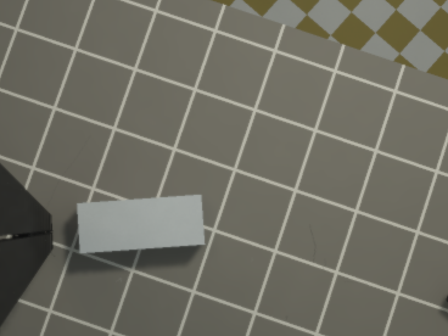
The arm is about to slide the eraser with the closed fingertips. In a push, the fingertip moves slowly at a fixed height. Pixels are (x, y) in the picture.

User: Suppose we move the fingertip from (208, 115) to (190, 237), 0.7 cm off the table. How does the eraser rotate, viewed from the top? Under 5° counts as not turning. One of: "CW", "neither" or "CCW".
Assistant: CW
